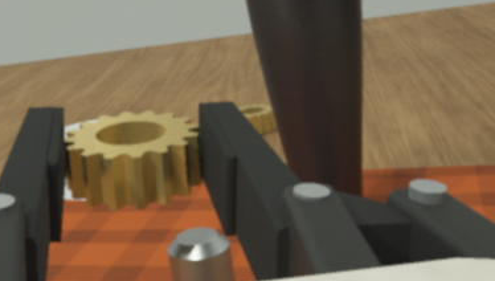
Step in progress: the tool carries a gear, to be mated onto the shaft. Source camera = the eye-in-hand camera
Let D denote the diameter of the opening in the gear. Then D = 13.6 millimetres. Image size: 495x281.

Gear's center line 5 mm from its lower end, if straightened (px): x=130, y=156
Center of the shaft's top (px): x=196, y=236
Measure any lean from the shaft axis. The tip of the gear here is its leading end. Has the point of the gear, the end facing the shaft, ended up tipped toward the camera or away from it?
Away from it
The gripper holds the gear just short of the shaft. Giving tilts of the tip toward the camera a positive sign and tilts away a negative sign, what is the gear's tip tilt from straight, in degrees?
-4°
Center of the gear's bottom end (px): x=135, y=181
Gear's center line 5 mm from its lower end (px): x=132, y=156
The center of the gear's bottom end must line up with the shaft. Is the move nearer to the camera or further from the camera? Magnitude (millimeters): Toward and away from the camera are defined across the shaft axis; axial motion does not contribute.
Nearer, 2.9 mm
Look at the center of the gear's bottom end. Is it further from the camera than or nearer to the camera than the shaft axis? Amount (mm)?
Further, 2.9 mm
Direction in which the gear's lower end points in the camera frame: [0.09, 0.97, 0.22]
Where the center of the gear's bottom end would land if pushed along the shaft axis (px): x=144, y=238
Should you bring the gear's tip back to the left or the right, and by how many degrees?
The right, 4°
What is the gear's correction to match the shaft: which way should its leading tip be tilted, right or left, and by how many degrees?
Right, 4 degrees
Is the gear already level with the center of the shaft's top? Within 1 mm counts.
No
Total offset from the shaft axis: 10.5 mm
